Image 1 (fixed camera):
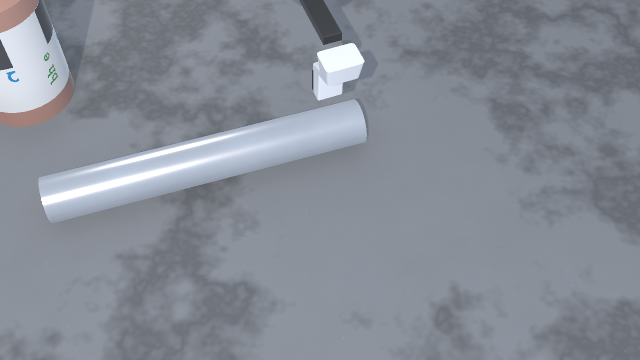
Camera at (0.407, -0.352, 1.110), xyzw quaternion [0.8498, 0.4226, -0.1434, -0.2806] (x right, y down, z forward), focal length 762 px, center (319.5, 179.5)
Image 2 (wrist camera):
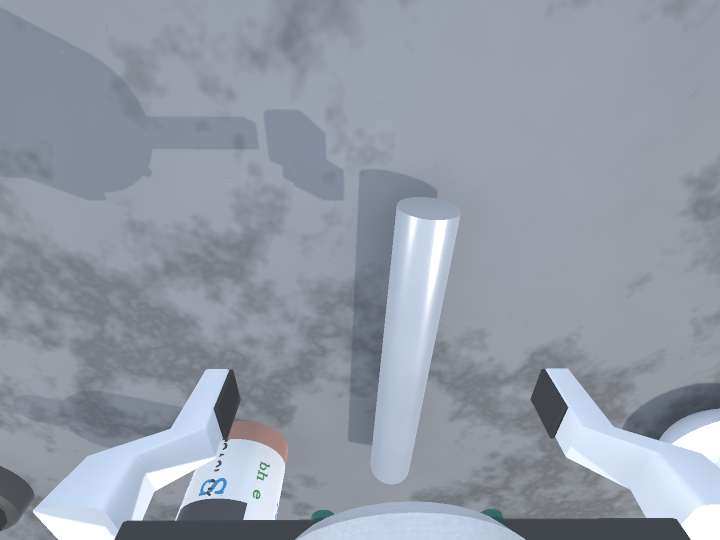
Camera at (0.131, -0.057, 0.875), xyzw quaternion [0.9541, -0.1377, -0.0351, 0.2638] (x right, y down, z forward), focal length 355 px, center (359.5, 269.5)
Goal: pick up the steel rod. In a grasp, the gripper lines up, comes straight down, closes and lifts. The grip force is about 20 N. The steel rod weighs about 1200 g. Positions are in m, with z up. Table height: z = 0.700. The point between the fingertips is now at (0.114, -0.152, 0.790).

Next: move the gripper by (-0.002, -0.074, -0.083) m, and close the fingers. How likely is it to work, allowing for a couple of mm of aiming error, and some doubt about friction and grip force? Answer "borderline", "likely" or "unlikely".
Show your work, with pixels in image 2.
Open fingertips: (323, 359) and (481, 358)
Their height above the table: 0.007 m
Way in: clear.
The fingers overlap it by 0.024 m from their tips.
Width at the pads: 0.030 m
Once gripped, the pads press on it head-on.
Weight: about 1200 g
Center of mass: (404, 367), 0.001 m horizontally from the middle of where it's gripped
The pads can hold that.
Answer: likely

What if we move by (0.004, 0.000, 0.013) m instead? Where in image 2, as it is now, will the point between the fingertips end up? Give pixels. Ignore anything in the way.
(402, 414)

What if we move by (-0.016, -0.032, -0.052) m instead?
(364, 352)

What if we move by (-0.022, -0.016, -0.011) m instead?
(342, 399)

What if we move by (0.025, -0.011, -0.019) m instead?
(450, 351)
